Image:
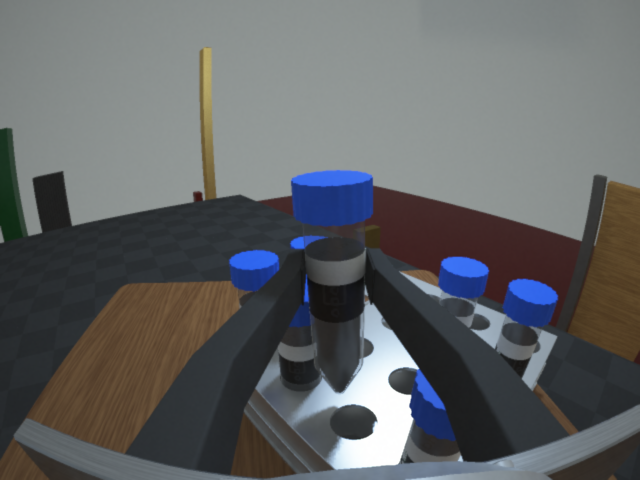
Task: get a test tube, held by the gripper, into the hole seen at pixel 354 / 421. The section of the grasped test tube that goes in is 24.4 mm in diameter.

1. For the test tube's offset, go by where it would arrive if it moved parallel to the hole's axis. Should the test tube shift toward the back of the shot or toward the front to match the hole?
Toward the front

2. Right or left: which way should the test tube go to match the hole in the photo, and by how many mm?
Right, 9.0 mm

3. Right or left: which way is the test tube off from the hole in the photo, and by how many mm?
Left, 9.0 mm

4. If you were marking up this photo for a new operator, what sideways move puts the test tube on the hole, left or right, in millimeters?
Right, 9.0 mm

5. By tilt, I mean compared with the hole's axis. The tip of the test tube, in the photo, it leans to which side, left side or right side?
right

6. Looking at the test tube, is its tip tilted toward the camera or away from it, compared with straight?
away

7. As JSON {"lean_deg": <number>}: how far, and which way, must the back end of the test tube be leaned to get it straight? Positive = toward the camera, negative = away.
{"lean_deg": -3}

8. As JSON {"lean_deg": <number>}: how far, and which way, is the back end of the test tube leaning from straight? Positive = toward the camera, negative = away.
{"lean_deg": 3}
